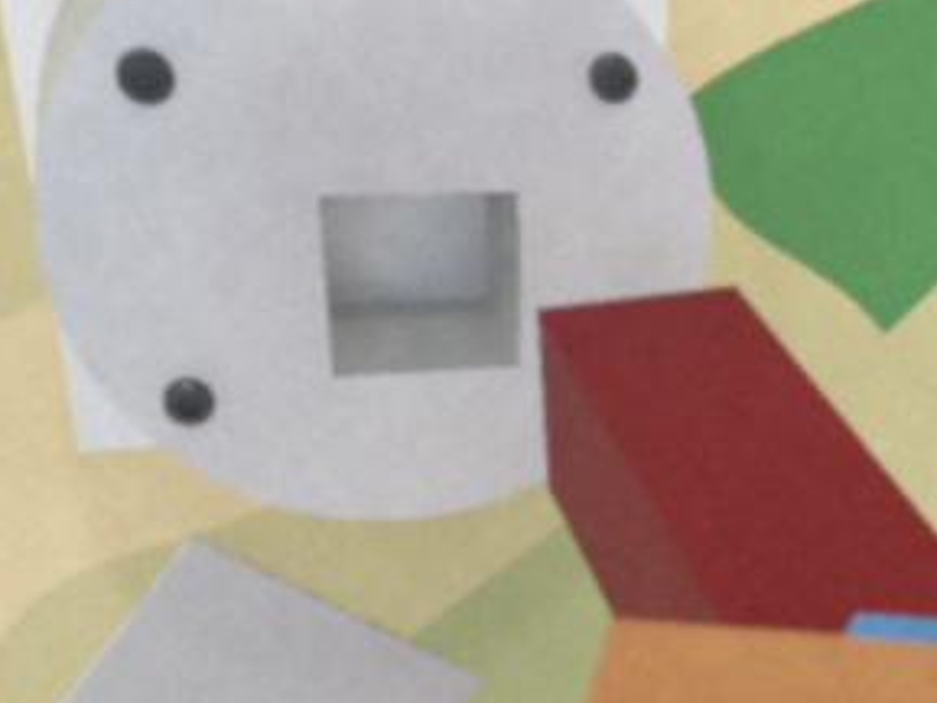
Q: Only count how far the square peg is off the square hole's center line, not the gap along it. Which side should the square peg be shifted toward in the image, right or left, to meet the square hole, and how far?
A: Left, 18.4 mm
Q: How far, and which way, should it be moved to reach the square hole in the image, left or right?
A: 18.4 mm left
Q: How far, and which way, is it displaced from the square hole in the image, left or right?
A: 18.4 mm right
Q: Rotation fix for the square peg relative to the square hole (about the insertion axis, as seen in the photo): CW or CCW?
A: CW
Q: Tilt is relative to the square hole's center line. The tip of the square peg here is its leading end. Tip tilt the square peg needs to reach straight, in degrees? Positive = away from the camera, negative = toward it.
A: +2°
